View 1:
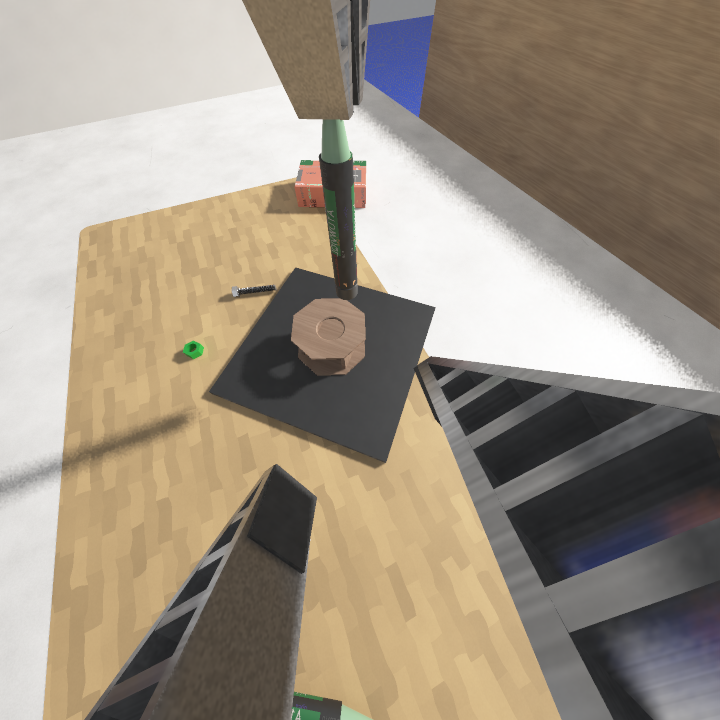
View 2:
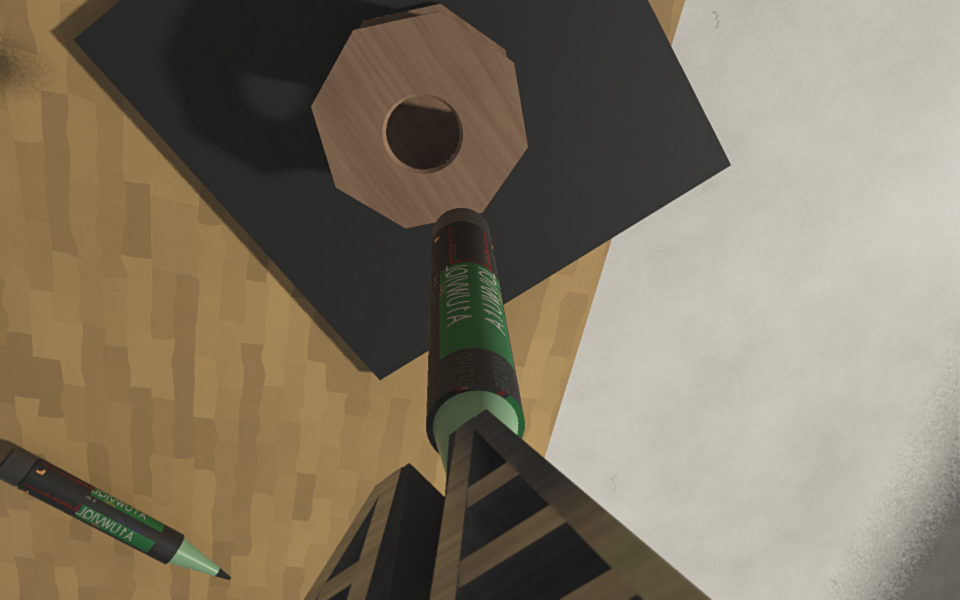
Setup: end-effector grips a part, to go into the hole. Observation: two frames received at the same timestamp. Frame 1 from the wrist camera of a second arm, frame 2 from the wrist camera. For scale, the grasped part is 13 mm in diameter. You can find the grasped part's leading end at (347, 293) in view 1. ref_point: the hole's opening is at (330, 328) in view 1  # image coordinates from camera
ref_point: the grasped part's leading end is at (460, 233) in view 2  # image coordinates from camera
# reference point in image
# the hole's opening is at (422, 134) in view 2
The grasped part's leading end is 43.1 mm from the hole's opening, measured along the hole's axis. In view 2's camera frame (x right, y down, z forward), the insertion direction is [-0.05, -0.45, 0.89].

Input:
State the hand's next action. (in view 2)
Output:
Move the part 9 mm to the left and 12 mm nearer to the camera. Then guide it straight in.
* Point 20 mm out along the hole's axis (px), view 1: (327, 311)
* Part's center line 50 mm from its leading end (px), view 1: (340, 214)
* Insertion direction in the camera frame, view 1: [0.00, 0.48, 0.87]
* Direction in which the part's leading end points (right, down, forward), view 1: [0.02, 0.50, 0.87]
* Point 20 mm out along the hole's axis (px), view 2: (421, 154)
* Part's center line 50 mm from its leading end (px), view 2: (469, 340)
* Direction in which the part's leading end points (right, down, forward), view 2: [-0.05, -0.43, 0.90]
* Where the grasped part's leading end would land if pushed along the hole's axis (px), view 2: (456, 177)
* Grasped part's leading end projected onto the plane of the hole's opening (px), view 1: (349, 333)
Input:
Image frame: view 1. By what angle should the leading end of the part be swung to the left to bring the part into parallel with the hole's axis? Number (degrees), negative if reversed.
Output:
1
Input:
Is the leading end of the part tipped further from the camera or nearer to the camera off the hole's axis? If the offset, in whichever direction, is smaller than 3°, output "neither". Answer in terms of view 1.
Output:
neither
